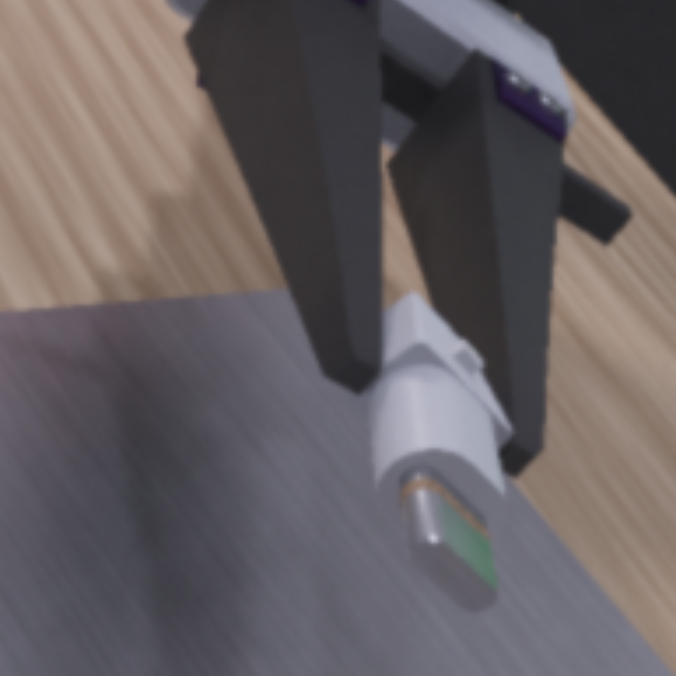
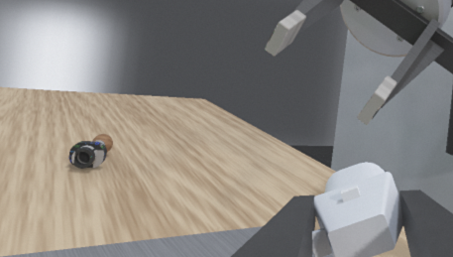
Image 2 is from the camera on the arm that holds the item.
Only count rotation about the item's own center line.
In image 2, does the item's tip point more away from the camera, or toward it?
Away

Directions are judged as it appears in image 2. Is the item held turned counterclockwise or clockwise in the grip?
Counterclockwise

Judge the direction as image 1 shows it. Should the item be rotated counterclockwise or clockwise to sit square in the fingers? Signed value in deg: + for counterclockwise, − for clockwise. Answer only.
16
